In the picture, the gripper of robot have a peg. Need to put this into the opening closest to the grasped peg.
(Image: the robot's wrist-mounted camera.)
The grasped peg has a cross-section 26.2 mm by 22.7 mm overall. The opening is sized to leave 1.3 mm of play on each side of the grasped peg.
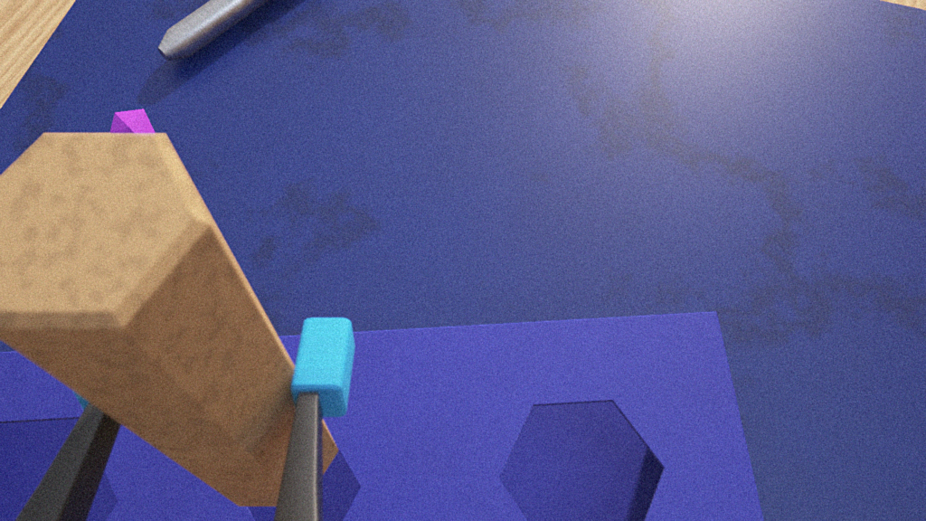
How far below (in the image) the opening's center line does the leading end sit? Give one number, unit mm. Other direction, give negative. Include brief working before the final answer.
Leading end at (277, 452), opening at (300, 490)
Gap along the axis ≈ 26.4 mm
Pushed straight in, it lands at (301, 475)
Its miss has a component of 15.0 px up in the image
Scale that way ≈ 4.24 px/mm
Offset = 15.0 / 4.24 = 3.5 mm
Answer: -3.5

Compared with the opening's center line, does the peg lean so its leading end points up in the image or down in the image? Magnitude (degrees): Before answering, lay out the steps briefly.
Leading end at (277, 452)
50 mm back along its center line: (211, 375)
If it were straight, that would be at (208, 381)
The difference has a component of 6.8 px up in the image
At about 6.3 px/mm, that's 6.8 / 6.3 = 1.1 mm
Its rear end leans asin(1.1 / 50) = 1° that way, so its leading end points down in the image
Answer: 1° down

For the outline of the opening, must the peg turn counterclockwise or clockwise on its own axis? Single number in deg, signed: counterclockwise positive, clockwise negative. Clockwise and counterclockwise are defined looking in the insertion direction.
3

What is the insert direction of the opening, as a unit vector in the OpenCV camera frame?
[0.00, 0.44, 0.90]

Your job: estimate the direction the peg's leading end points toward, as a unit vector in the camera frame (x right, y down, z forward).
[0.00, 0.46, 0.89]

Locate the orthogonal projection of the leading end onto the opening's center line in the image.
(277, 468)
